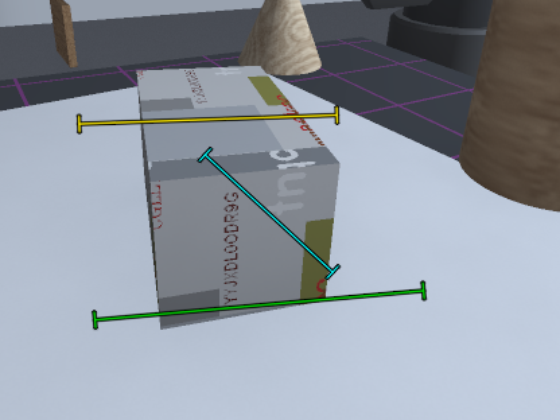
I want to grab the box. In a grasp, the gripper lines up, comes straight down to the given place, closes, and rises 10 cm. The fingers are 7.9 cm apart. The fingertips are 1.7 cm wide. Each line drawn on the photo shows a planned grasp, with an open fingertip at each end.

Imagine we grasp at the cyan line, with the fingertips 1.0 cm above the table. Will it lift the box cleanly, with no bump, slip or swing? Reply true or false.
false
